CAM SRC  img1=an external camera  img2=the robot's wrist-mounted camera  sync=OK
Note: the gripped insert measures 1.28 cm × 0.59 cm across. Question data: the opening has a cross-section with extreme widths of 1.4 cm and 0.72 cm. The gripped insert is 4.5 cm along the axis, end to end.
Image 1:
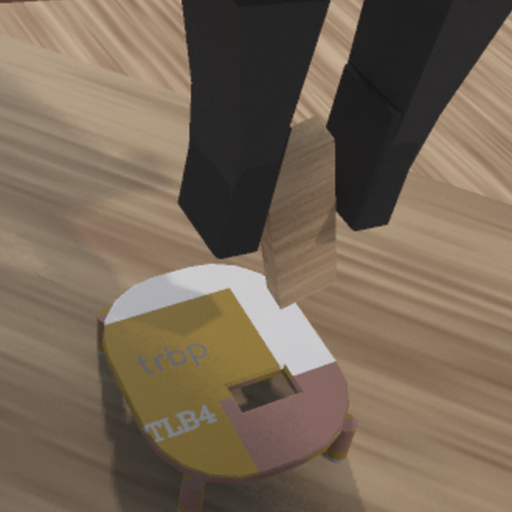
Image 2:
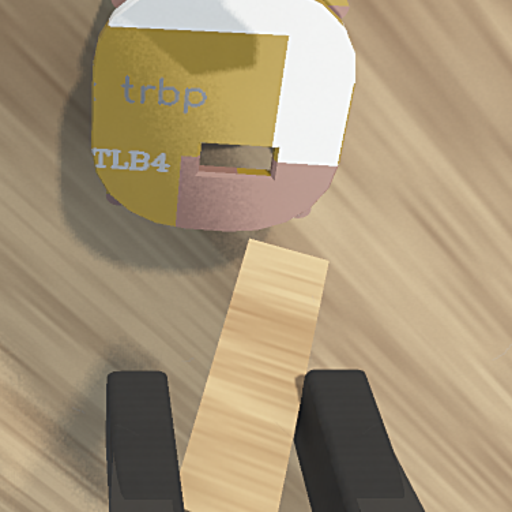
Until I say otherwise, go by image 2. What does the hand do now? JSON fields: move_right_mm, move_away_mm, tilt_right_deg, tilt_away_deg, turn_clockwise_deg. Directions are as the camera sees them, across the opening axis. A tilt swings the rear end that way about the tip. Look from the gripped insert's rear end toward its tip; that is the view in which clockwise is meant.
{"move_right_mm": -6.5, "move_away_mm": 1.8, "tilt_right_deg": 17, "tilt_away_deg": -2, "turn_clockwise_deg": 0}
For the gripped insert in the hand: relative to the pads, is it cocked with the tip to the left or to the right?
Right
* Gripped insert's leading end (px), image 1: [301, 284]
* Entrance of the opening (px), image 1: [263, 388]
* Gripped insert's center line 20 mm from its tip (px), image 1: [297, 229]
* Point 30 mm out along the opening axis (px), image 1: [284, 296]
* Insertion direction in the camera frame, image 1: [-0.10, 0.69, 0.72]
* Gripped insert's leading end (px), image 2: [286, 261]
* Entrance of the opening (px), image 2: [236, 161]
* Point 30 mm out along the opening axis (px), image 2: [248, 280]
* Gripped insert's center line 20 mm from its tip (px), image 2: [260, 364]
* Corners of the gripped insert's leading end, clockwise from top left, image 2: [249, 238], [329, 260], [323, 284], [246, 261]
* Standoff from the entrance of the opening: 28.0 mm
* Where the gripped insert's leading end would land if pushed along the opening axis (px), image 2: [270, 151]
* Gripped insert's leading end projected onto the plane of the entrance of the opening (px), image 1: [281, 369]
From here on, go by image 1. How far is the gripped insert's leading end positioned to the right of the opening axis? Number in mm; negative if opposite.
2.8
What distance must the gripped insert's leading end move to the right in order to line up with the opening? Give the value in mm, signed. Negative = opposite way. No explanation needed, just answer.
-2.8
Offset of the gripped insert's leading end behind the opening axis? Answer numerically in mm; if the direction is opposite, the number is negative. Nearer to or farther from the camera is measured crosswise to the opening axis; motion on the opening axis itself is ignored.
6.2
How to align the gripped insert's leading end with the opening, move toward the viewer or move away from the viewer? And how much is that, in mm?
Toward, 6.2 mm
